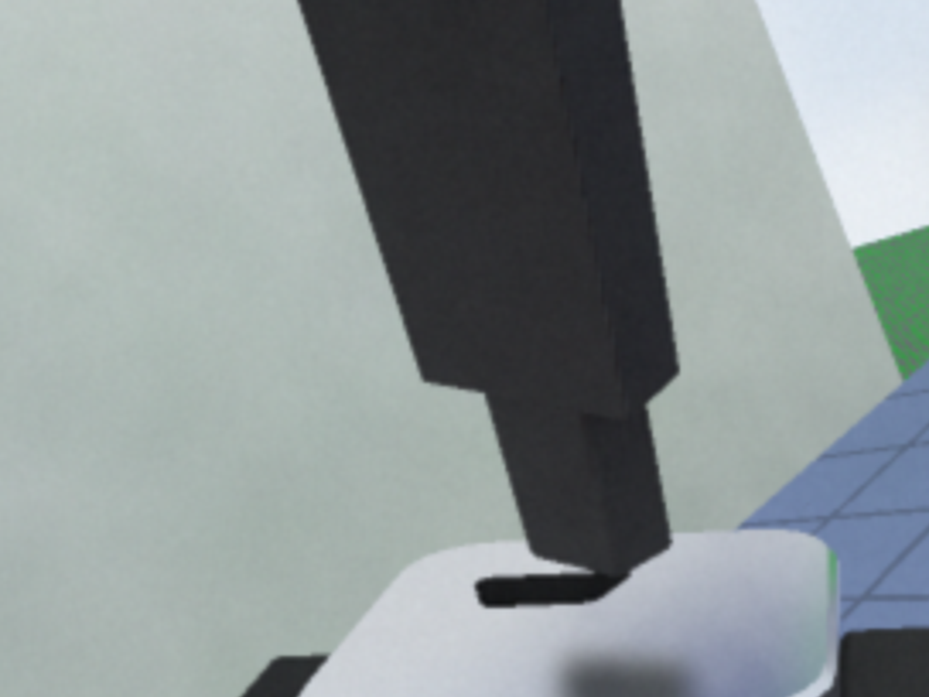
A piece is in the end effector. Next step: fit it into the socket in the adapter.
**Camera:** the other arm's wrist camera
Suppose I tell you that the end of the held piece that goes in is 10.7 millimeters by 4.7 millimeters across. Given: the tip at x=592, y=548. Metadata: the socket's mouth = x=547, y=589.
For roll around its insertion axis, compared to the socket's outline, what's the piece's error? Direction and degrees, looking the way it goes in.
Clockwise 24°
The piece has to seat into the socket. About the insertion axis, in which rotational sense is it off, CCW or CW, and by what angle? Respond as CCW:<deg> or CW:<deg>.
CW:24
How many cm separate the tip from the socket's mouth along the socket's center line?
0.45 cm
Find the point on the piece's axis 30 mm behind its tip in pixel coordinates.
x=474, y=67
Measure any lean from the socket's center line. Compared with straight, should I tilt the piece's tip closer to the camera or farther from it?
Closer to the camera.
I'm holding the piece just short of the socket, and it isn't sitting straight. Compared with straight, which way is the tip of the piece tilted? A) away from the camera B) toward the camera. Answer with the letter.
A
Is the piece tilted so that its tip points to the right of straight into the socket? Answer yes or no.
yes
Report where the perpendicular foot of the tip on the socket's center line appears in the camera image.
x=535, y=532
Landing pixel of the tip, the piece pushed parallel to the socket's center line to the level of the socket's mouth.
x=602, y=608
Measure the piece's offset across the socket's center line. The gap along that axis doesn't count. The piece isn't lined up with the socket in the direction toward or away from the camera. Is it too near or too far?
Too near
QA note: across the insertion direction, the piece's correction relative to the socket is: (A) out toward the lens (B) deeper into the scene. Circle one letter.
B
